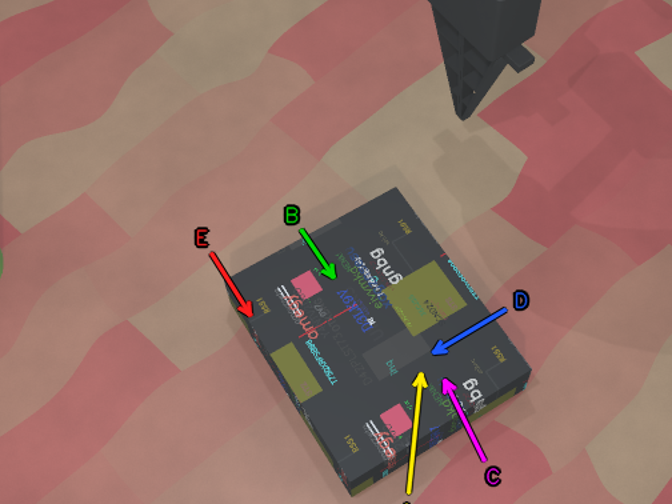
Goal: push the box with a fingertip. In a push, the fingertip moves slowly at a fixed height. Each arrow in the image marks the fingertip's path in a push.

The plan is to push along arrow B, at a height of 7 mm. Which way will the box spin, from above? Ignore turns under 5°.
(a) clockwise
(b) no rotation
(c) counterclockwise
b

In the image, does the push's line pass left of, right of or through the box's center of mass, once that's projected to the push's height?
Through it

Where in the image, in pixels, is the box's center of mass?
(374, 334)

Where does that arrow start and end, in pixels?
From (301, 230) to (333, 276)
